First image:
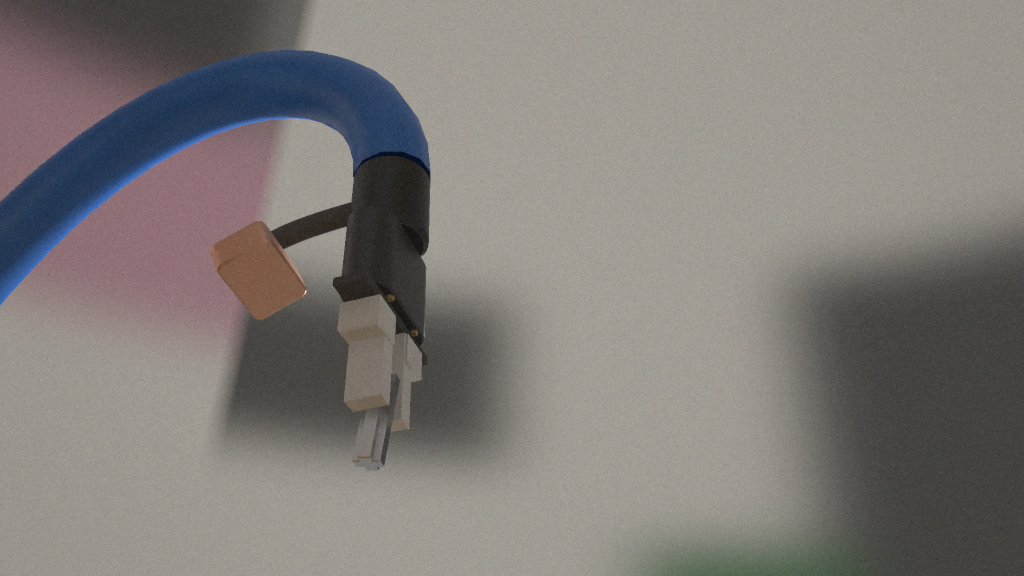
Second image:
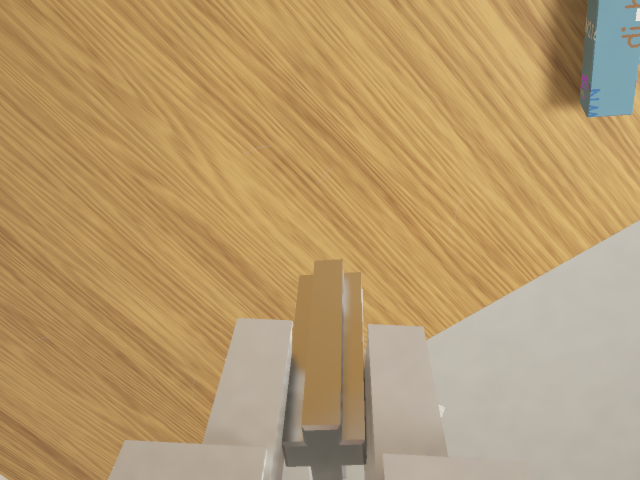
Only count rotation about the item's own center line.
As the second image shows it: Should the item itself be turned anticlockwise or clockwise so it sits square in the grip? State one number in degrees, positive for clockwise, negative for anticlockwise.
+7
